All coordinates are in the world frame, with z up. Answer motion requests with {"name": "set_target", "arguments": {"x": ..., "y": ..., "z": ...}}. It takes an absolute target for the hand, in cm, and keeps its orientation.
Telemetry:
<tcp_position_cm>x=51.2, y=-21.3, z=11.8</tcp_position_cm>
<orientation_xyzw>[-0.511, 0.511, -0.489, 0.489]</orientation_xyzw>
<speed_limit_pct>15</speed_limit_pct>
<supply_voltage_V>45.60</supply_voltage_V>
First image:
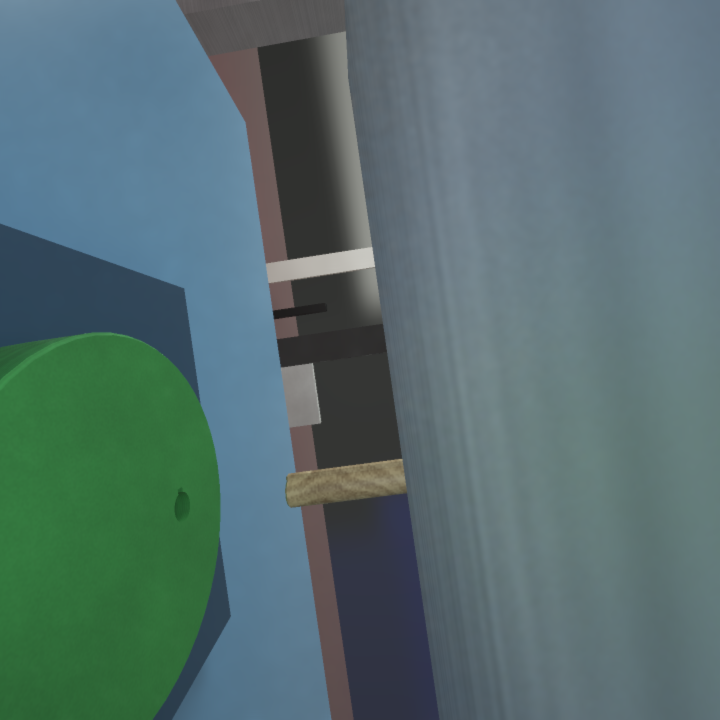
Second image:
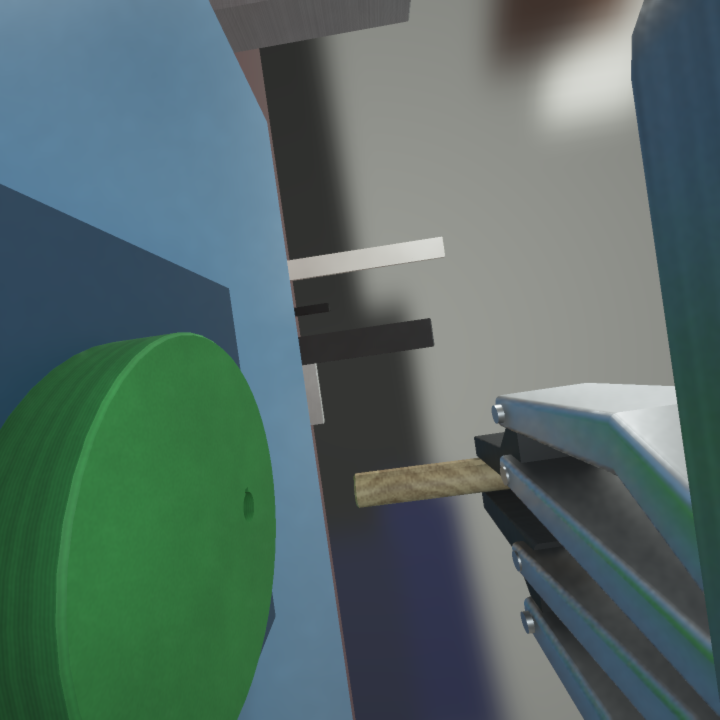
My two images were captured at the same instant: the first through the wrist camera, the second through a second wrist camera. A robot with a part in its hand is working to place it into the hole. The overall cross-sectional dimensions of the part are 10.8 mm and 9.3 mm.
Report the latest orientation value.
[-0.511, 0.511, -0.489, 0.489]

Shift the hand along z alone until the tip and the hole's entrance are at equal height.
{"name": "set_target", "arguments": {"x": 51.2, "y": -21.3, "z": 8.1}}
